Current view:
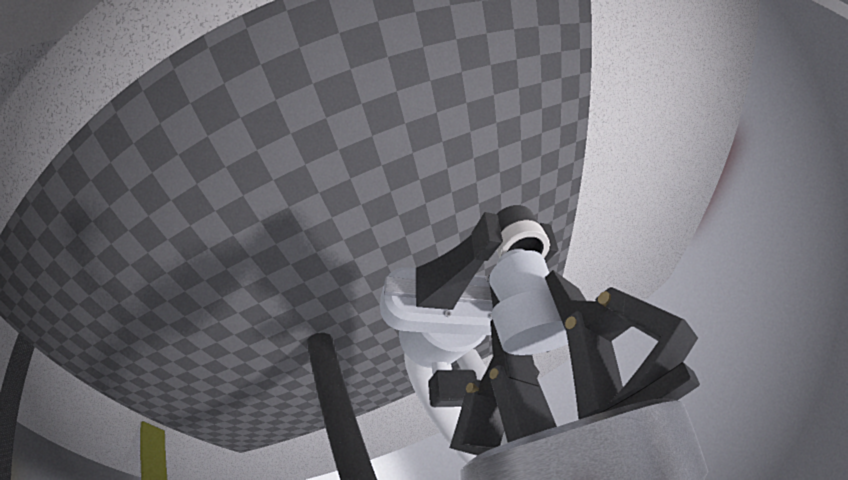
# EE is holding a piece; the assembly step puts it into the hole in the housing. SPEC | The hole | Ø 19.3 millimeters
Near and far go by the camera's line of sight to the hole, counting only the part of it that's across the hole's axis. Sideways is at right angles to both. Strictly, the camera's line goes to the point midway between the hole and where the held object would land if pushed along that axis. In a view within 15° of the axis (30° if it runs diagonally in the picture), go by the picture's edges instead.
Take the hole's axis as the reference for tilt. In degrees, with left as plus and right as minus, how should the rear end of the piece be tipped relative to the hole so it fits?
+2.4°

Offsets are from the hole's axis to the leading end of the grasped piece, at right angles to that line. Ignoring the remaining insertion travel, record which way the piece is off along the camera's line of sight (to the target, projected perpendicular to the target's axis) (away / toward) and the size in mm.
Away, 2 mm

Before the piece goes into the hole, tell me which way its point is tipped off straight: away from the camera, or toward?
Toward

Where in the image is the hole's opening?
x=525, y=252

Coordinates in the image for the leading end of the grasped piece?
x=512, y=261

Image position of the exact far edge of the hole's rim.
x=529, y=263

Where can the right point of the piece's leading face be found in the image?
x=527, y=254

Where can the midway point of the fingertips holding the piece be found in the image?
x=534, y=305

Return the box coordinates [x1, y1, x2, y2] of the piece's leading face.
[496, 249, 528, 273]

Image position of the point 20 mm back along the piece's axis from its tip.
x=526, y=291

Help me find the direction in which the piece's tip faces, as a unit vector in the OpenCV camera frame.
[-0.15, -0.66, 0.74]

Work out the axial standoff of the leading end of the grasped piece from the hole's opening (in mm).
1

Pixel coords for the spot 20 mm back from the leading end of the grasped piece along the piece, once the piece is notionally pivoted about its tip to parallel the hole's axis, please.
x=523, y=290
